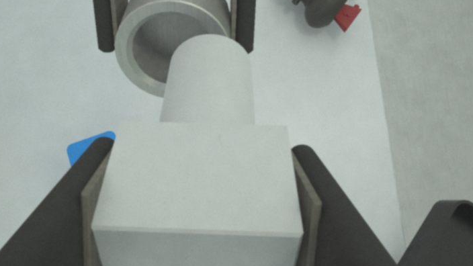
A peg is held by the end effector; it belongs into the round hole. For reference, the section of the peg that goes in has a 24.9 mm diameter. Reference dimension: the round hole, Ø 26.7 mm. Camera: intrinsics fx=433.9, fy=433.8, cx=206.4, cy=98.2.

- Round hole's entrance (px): [172, 54]
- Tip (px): [210, 69]
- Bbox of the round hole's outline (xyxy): [131, 17, 214, 87]
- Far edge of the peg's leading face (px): [206, 101]
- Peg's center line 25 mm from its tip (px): [207, 124]
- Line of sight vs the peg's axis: 35°
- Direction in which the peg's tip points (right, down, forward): [0.04, -0.63, 0.78]
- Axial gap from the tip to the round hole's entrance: 8.4 mm
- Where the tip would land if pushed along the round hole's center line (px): [211, 55]
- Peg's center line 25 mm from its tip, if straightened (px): [208, 123]
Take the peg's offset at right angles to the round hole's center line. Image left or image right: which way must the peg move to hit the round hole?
Image left
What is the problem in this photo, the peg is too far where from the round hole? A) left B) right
B
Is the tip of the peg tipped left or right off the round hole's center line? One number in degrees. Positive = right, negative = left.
1
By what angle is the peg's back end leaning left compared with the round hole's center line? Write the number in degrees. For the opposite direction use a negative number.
1
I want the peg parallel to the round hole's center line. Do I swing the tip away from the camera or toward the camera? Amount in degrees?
1° away
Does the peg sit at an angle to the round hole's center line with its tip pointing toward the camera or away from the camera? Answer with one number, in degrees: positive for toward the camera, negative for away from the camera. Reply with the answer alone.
1
